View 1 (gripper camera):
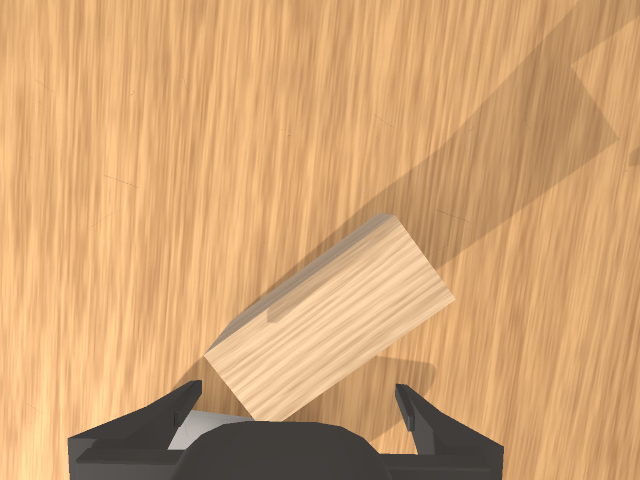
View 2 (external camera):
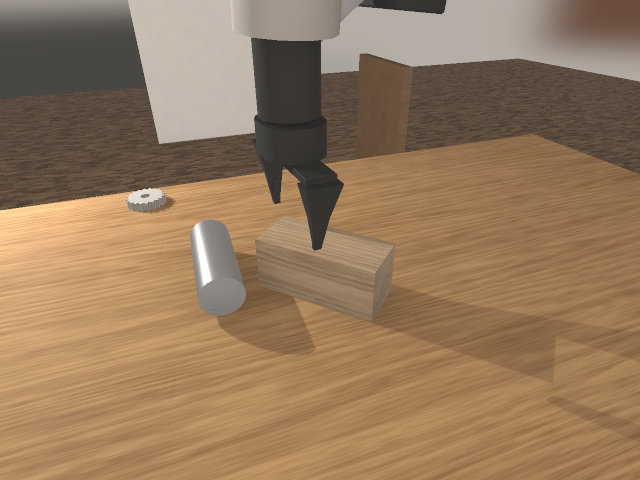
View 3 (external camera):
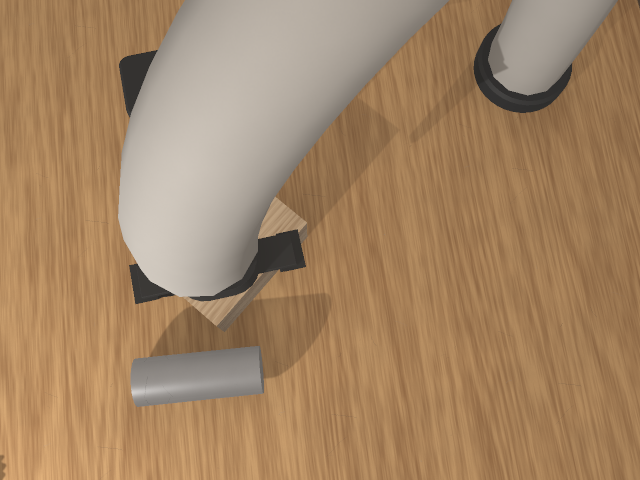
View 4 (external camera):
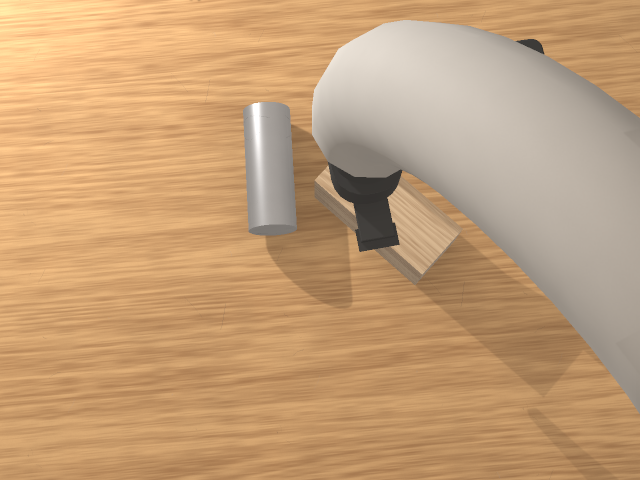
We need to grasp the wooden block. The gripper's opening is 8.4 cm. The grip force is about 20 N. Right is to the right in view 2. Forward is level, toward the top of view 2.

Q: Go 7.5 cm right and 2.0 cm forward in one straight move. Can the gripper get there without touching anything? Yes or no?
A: Yes
